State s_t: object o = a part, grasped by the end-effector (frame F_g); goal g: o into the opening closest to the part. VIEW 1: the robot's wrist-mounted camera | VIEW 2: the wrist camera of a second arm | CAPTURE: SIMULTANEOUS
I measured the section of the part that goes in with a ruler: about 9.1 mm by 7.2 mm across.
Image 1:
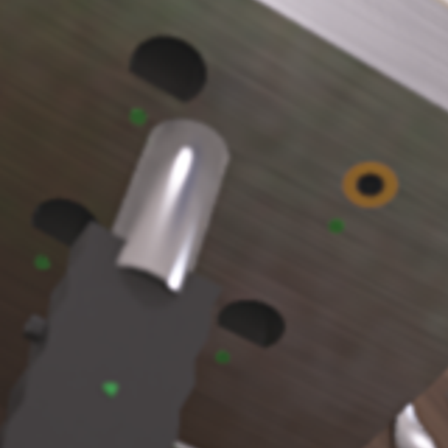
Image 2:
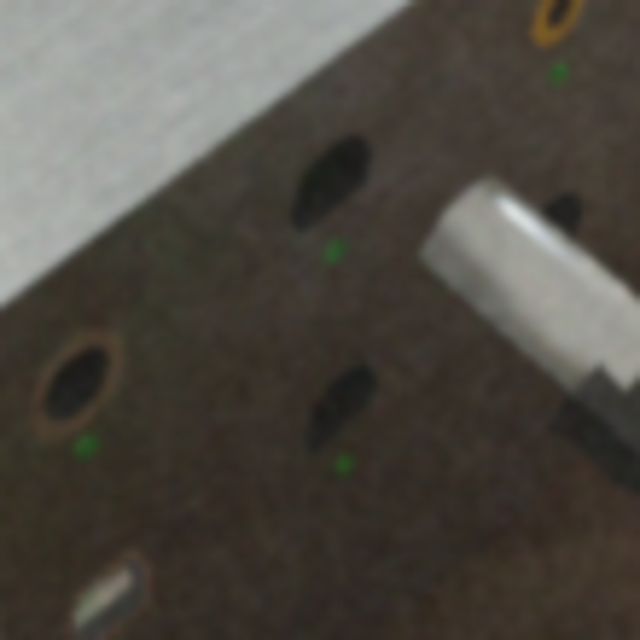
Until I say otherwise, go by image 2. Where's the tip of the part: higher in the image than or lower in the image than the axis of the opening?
Higher
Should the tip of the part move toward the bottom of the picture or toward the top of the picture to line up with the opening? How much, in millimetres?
Down, 3.5 mm
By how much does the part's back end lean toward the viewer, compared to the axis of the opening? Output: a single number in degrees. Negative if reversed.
-14
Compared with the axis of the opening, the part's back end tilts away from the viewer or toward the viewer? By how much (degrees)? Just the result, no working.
Away, 14 degrees
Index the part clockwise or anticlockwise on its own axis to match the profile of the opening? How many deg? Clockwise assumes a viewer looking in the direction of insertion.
0 degrees
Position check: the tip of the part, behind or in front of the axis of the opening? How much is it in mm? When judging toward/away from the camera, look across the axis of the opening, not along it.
Behind, 5.0 mm
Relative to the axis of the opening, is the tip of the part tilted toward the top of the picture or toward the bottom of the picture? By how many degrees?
Up, 8 degrees
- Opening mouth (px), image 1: (167, 70)
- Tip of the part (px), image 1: (189, 146)
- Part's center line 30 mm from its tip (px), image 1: (109, 369)
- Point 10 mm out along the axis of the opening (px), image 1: (152, 114)
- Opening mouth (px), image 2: (331, 186)
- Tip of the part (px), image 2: (458, 218)
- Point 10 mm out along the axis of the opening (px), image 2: (421, 245)
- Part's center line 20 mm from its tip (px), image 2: (639, 376)
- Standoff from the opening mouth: 8.9 mm
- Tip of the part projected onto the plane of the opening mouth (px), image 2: (379, 167)
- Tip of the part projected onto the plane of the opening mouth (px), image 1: (200, 106)
